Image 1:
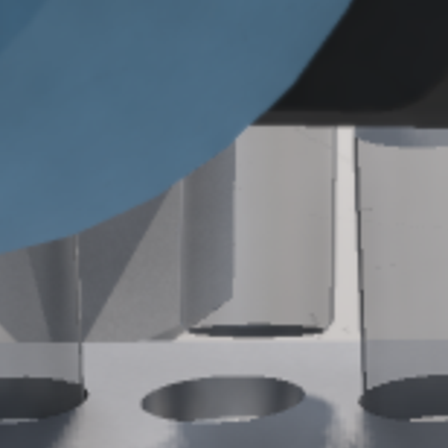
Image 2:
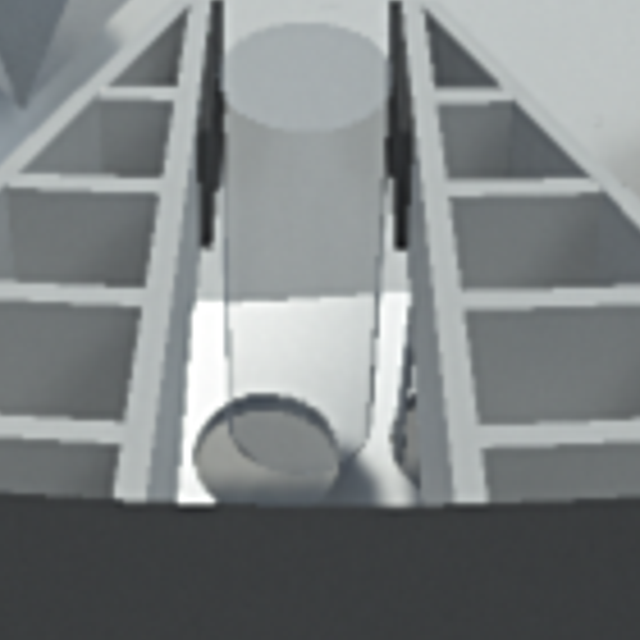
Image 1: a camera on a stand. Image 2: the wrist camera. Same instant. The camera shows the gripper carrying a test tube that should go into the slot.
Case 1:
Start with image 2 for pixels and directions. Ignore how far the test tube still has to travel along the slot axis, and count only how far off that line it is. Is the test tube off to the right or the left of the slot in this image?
The right
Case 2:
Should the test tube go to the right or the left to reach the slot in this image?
The left
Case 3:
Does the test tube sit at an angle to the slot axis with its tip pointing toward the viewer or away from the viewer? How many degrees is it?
Toward, 10.4°
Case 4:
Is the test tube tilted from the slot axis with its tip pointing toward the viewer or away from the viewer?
Toward
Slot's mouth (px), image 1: (223, 398)
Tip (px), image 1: (256, 330)
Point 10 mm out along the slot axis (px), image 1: (218, 292)
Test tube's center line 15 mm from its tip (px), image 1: (258, 165)
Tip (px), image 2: (299, 424)
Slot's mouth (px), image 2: (265, 454)
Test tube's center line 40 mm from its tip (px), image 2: (305, 125)
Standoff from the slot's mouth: 0.64 cm
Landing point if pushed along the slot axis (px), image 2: (299, 453)
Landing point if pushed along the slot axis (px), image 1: (259, 398)
